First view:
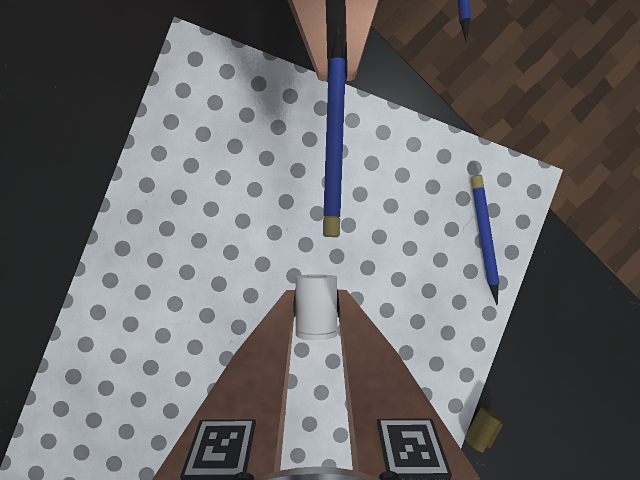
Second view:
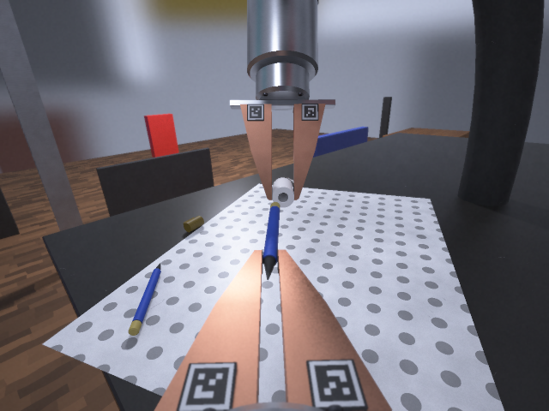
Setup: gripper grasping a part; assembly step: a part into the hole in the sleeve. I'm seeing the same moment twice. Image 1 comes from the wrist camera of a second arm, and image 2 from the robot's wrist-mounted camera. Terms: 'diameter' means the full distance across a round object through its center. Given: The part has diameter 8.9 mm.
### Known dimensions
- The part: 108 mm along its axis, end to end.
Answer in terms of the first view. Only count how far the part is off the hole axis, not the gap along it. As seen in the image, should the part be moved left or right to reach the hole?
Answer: Left

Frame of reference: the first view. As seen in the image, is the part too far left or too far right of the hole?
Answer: Too far right

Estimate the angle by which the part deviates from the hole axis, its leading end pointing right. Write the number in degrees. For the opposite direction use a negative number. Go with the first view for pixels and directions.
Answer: -2

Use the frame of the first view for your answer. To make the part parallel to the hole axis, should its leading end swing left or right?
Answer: right

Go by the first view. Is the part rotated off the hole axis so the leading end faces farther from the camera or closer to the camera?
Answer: farther

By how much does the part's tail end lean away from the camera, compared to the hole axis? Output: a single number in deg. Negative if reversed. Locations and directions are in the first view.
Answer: -2

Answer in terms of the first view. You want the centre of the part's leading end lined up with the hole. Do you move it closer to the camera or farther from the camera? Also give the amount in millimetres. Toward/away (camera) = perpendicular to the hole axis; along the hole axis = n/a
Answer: closer, 0.3 mm
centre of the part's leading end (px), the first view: (331, 237)
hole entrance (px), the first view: (316, 276)
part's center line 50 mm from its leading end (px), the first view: (334, 140)
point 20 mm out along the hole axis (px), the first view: (316, 237)
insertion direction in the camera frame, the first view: [0.00, 1.00, -0.01]
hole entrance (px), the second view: (283, 197)
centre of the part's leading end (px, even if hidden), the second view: (275, 206)
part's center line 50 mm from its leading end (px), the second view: (272, 230)
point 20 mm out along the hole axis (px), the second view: (283, 205)
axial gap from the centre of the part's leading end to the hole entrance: 20.3 mm
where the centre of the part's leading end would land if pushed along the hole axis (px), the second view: (275, 197)
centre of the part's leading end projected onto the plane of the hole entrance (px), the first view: (331, 276)
